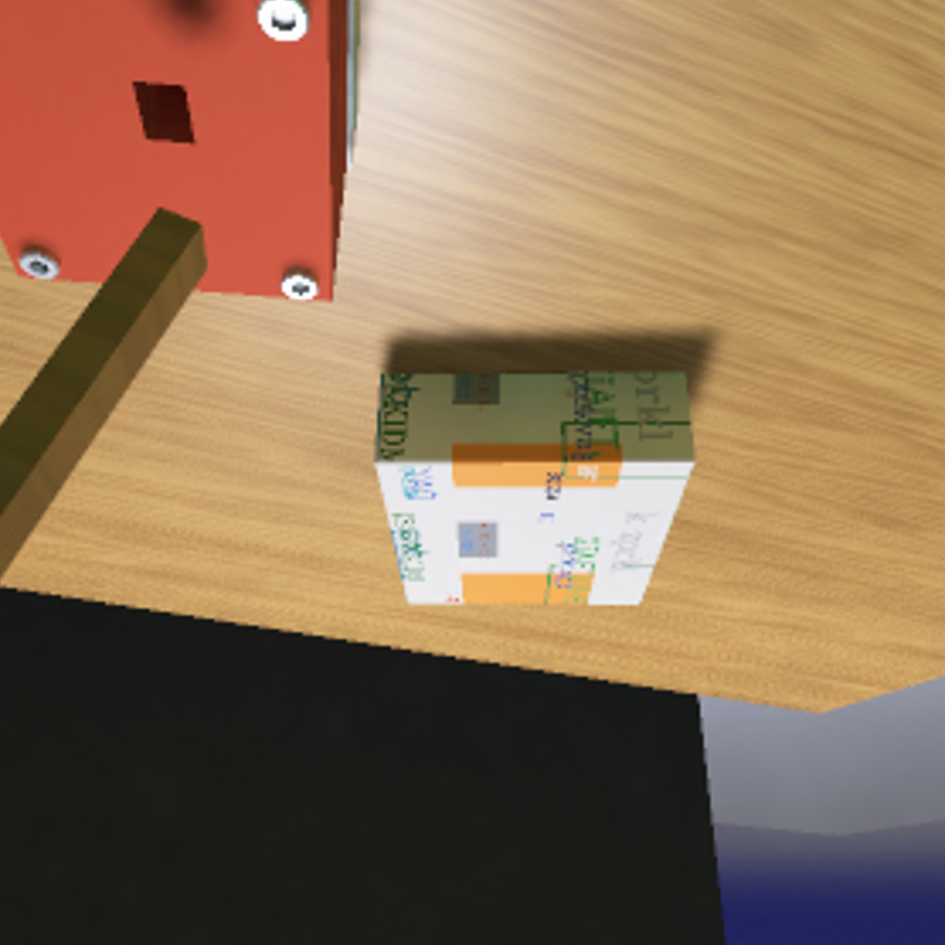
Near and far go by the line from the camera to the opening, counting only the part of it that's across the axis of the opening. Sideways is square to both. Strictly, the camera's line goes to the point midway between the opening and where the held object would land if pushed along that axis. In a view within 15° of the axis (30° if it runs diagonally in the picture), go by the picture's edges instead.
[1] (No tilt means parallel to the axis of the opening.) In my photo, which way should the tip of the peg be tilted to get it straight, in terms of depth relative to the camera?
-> Away from the camera
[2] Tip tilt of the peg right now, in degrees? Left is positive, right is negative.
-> -18.2°
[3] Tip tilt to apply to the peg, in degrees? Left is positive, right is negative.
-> +18.2°
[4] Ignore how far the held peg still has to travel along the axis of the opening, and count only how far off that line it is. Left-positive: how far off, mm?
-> -6.2 mm
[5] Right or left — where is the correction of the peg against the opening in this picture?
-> Left
